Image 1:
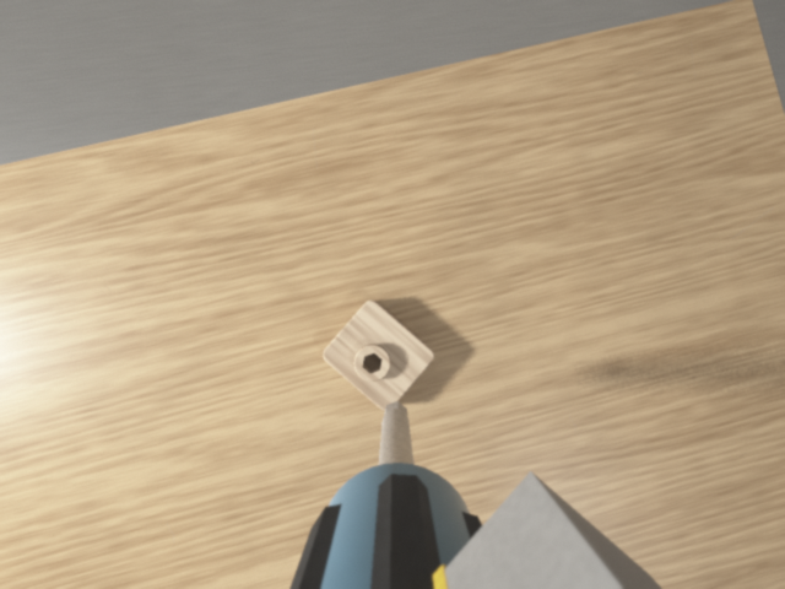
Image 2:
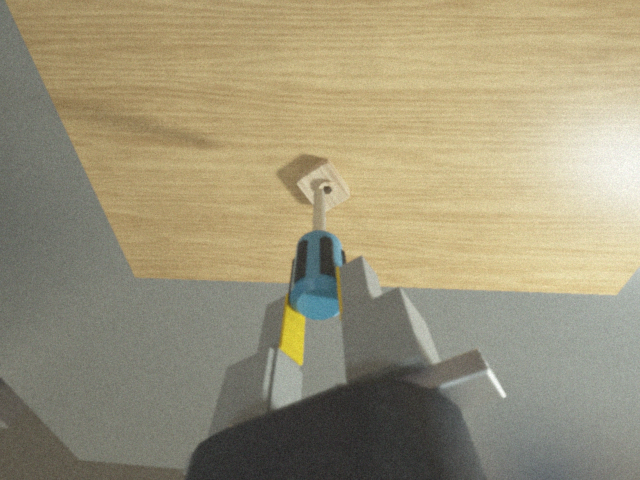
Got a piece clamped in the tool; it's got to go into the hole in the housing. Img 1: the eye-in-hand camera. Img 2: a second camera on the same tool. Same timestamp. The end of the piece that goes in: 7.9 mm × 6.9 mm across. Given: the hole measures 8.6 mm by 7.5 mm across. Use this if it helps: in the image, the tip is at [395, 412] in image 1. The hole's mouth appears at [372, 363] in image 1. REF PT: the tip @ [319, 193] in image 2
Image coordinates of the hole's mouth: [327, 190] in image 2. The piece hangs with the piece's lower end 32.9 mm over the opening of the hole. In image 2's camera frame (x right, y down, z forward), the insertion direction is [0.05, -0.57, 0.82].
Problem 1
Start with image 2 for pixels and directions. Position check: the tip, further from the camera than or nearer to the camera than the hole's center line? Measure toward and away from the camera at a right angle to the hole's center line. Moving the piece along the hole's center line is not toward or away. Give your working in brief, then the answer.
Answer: Tip at [319, 193], hole at [327, 190]
Gap along the axis ≈ 32.9 mm
Pushed straight in, it lands at [321, 174]
Its miss has a component of 14.9 px nearer to the camera
Scale that way ≈ 1.15 px/mm
Offset = 14.9 / 1.15 = 13.0 mm
=> nearer

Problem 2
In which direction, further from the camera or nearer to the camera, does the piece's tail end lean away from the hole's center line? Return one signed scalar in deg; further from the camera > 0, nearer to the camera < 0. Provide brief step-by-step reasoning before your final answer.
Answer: If it were straight, the piece would be seen about 26° from end-on
It's seen about 24° from end-on
Its tail end leans 26 - 24 = 2° nearer to the camera, so its tip points further from the camera
=> -2

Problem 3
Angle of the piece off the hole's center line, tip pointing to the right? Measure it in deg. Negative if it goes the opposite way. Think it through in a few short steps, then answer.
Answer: Tip at [319, 193]
50 mm back along its center line: [319, 229]
If it were straight, that would be at [315, 231]
The difference has a component of 3.9 px to the right
At about 1.76 px/mm, that's 3.9 / 1.76 = 2.2 mm
Its tail end leans asin(2.2 / 50) = 3° that way, so its tip points to the left
=> -3

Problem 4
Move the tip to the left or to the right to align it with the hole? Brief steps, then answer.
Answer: Tip at [319, 193], hole at [327, 190]
Gap along the axis ≈ 32.9 mm
Pushed straight in, it lands at [321, 174]
Its miss has a component of 7.0 px to the left
Scale that way ≈ 1.23 px/mm
Offset = 7.0 / 1.23 = 5.7 mm
=> right
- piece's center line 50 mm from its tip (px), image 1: [396, 482]
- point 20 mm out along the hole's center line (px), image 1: [371, 370]
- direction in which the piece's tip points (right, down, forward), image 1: [0.00, 0.00, 1.00]
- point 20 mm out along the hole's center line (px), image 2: [326, 201]
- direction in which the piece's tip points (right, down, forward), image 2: [0.00, -0.55, 0.84]
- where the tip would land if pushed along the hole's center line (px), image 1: [392, 392]
